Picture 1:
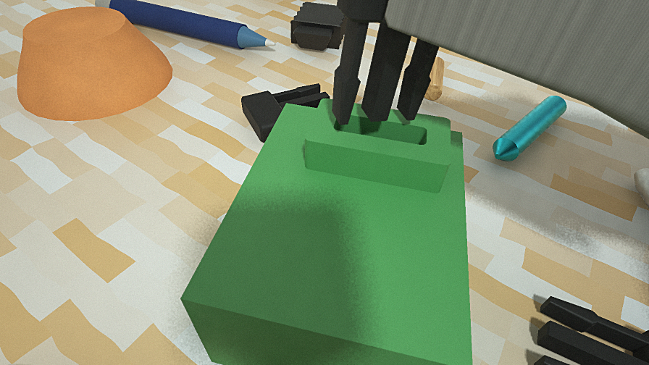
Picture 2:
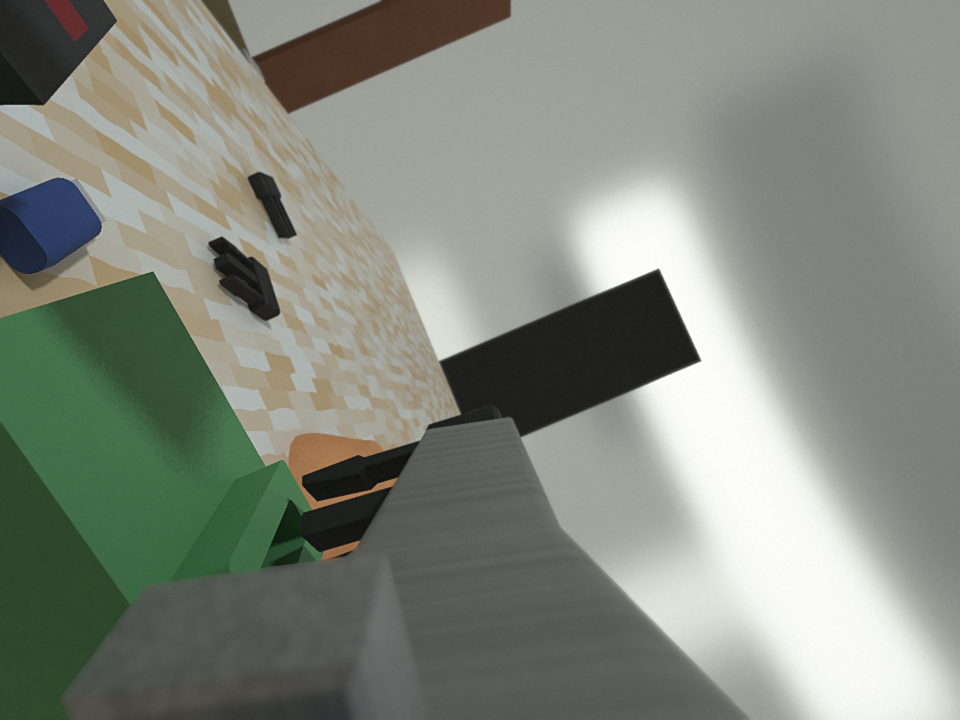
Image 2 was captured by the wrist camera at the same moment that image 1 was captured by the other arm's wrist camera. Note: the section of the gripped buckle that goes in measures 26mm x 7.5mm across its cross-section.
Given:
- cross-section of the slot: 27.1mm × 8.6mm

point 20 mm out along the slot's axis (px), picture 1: x=391, y=66
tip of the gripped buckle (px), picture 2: x=308, y=533
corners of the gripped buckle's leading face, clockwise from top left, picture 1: x=331, y=110, x=403, y=106, x=415, y=120, x=339, y=125
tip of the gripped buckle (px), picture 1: x=373, y=115
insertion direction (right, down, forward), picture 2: [-0.92, 0.39, 0.02]

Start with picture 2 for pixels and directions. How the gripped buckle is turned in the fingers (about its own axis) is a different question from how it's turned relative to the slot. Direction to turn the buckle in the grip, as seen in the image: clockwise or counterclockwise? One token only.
clockwise

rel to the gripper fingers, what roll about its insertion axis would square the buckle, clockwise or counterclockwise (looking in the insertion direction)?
clockwise
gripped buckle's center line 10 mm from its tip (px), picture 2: x=355, y=519

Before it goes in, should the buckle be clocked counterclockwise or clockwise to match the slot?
clockwise

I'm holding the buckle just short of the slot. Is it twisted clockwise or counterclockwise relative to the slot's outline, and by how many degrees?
Counterclockwise, 30 degrees.

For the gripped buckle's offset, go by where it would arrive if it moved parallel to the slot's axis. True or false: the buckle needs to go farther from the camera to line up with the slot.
False

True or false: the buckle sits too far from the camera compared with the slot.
True
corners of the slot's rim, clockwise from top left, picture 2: x=290, y=497, x=309, y=529, x=281, y=611, x=258, y=573
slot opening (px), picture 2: x=286, y=548

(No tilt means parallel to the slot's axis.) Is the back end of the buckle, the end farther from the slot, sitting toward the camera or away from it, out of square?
Toward the camera

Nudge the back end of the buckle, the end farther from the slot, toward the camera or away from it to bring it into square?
Away from it
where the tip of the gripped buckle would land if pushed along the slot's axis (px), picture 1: x=371, y=127
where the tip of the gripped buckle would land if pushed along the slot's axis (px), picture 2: x=289, y=541
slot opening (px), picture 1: x=380, y=128
